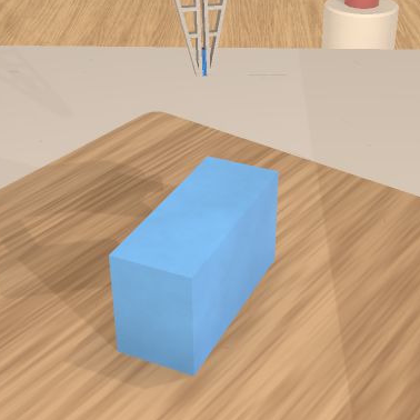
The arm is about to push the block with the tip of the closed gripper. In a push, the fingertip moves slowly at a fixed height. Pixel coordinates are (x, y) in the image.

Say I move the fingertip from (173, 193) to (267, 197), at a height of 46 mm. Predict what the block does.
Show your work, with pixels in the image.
In the image, it goes mostly right.
The center of mass is at (201, 257). Projected to the push's height, it's at (201, 243).
The push's line passes above the center of mass.
Pushing right, above the center of mass, turns it clockwise.
Answer: It slides, and turns clockwise by about 30° (seen from above).
